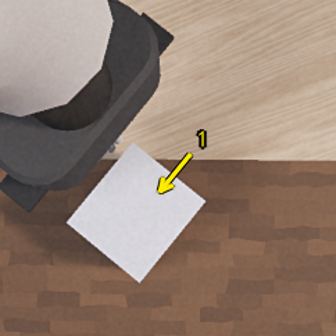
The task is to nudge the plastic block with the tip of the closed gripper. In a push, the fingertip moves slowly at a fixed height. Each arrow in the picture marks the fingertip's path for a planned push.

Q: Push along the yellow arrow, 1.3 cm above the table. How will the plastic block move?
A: It slides along with almost no turn.

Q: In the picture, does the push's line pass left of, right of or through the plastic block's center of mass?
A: Through it

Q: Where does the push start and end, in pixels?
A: From (189, 155) to (160, 191)
